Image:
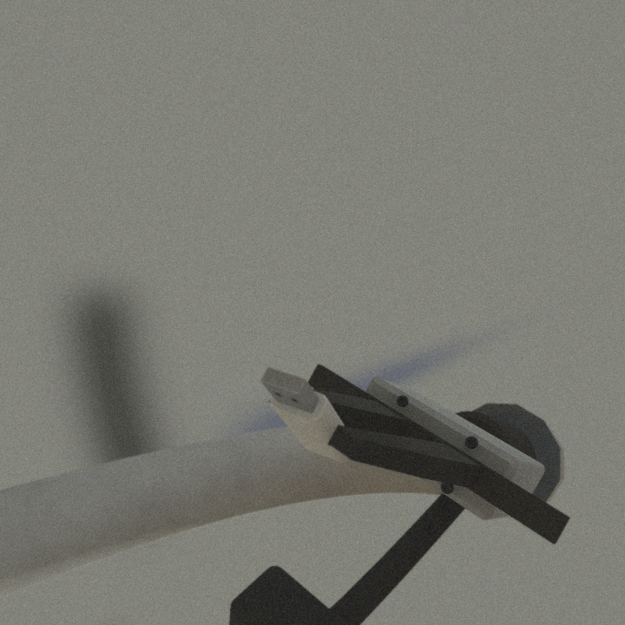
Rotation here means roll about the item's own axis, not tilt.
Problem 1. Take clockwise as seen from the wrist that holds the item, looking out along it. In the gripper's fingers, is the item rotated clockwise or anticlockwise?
clockwise
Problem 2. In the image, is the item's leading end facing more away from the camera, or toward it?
toward
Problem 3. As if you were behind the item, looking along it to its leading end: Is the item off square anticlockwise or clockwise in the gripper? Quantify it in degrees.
13.4 deg clockwise
